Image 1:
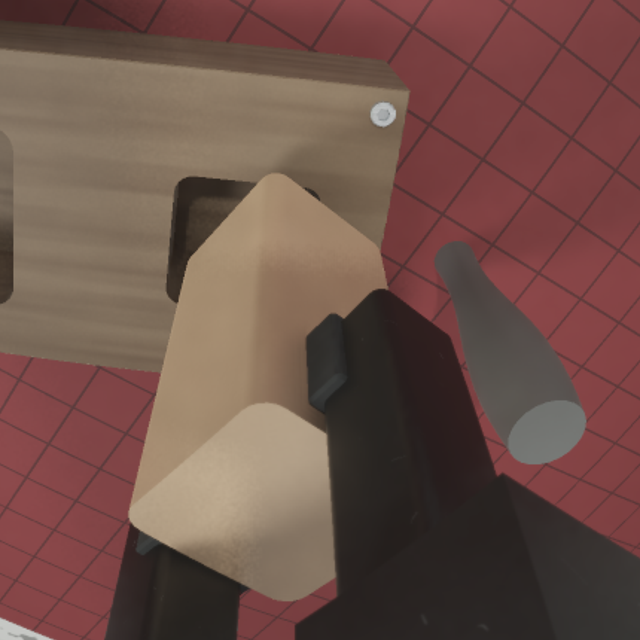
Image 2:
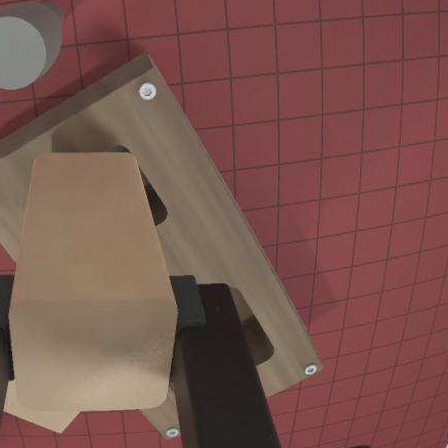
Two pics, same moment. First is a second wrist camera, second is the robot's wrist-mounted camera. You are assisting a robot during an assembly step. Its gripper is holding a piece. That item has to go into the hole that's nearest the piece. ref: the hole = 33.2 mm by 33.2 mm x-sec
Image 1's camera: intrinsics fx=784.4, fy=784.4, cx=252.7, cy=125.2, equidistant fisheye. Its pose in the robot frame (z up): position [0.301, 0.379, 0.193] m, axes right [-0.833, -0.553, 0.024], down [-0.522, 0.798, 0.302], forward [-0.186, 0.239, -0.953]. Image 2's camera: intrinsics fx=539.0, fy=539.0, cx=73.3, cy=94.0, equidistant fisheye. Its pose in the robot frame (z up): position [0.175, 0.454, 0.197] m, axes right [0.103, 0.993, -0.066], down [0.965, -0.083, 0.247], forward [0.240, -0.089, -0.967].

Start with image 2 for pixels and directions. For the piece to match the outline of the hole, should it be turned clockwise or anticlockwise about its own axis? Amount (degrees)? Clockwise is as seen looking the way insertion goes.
Anticlockwise, 32°
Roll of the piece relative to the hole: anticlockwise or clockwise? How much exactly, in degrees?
Clockwise, 32°
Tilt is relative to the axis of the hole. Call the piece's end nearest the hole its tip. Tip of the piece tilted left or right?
Left
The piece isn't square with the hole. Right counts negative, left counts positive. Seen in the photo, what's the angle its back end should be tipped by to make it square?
4°
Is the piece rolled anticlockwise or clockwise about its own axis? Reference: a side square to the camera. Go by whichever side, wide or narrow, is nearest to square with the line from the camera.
Clockwise
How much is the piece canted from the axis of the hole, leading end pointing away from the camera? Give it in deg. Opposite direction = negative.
-2
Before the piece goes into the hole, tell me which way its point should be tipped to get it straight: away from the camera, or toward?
Away
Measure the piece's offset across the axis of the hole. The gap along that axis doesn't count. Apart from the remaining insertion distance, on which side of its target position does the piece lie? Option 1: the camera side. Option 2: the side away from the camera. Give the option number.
1
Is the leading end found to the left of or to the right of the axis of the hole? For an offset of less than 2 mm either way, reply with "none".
Left
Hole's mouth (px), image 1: [241, 248]
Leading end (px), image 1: [283, 262]
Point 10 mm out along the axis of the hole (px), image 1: [242, 268]
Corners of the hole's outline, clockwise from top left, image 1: [175, 174], [323, 189], [302, 315], [164, 303]
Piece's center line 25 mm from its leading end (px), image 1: [282, 326]
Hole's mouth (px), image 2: [106, 203]
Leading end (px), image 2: [85, 199]
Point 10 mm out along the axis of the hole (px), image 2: [105, 217]
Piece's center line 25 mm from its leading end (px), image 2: [87, 239]
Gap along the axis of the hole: 10 mm
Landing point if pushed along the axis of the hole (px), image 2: [86, 186]
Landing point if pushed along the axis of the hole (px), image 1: [280, 242]
